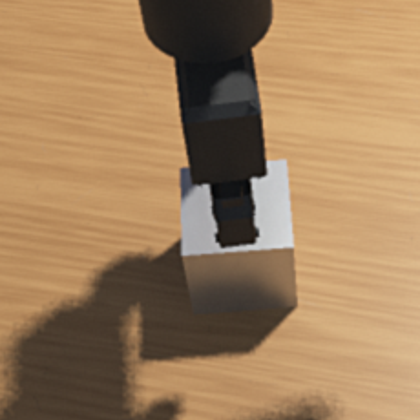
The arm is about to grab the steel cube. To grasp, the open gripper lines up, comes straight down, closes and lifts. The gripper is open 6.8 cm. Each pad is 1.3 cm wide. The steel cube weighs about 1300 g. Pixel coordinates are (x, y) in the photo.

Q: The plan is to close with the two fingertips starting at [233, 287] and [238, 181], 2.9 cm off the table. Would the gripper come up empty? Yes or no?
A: No
